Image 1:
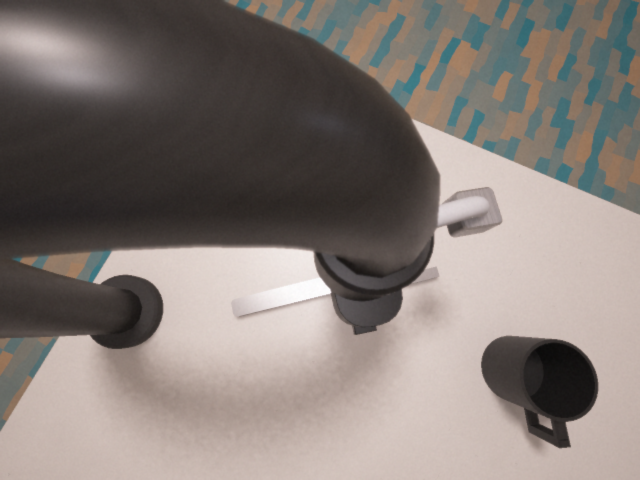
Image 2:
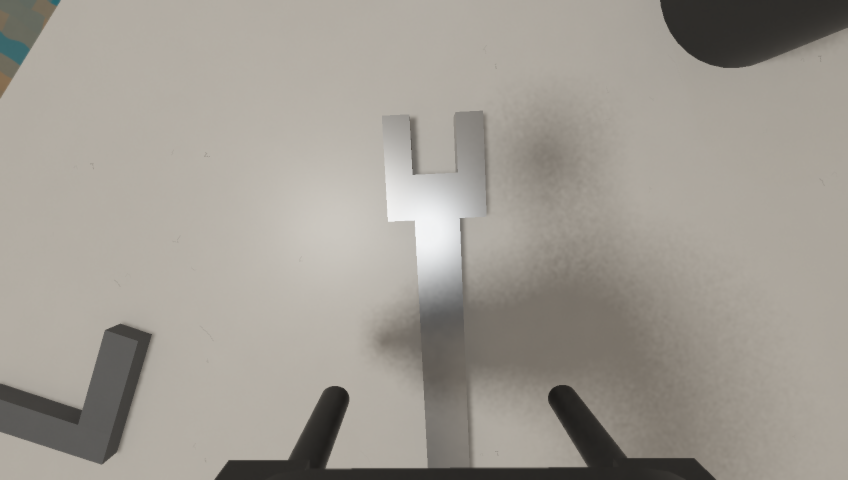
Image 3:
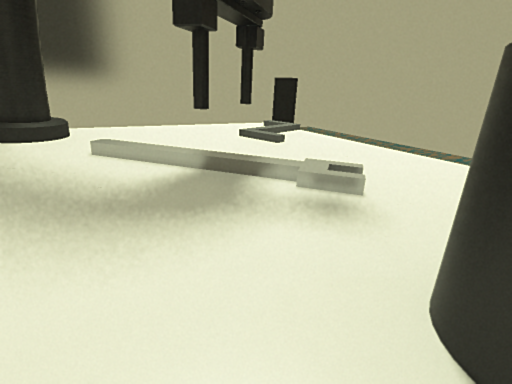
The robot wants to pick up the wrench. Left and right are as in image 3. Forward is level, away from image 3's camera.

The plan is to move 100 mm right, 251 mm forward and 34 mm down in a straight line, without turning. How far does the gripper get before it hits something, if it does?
All the way
